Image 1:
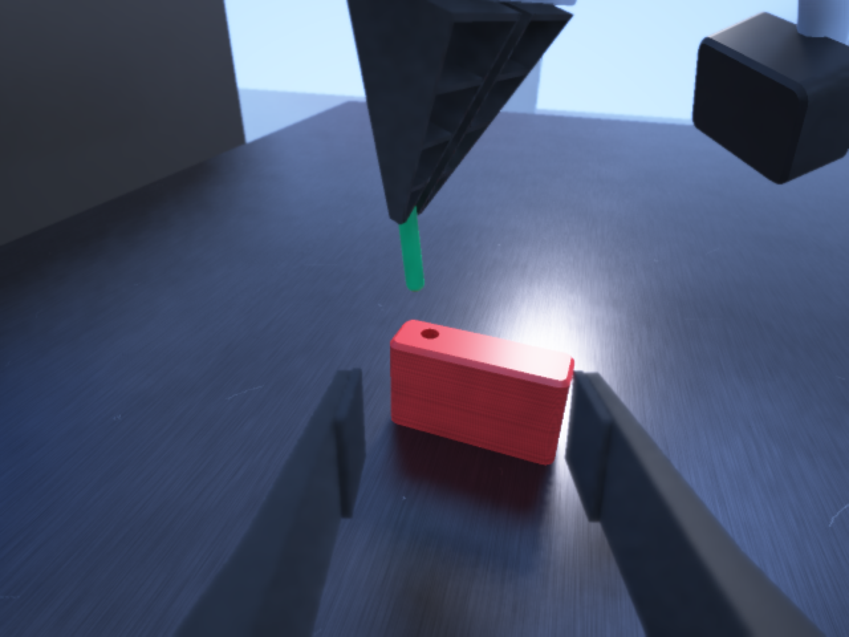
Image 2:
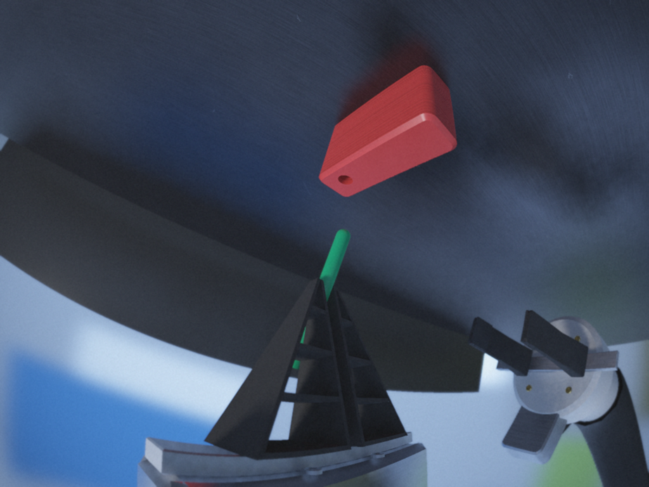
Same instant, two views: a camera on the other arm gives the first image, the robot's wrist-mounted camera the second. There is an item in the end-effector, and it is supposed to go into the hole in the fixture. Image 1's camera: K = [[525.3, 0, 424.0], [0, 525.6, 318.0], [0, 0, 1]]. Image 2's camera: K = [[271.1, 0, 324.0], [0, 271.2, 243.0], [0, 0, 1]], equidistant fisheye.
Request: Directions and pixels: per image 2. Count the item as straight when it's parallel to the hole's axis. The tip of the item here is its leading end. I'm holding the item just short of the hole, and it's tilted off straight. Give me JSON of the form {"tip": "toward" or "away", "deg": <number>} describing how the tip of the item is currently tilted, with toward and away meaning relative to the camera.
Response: {"tip": "toward", "deg": 6}
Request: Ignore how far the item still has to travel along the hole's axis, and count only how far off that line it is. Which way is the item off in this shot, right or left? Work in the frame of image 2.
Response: It's off to the right.
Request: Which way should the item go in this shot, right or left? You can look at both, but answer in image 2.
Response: It should go left.
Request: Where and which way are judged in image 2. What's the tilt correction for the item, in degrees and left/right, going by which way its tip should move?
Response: 7° left
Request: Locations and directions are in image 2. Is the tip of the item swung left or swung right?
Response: It's swung right.
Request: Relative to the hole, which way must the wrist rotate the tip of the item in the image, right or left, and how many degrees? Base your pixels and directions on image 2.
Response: Left, 7 degrees
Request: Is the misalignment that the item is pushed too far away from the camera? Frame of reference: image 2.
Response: Yes
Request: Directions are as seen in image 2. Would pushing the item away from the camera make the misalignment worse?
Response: Yes
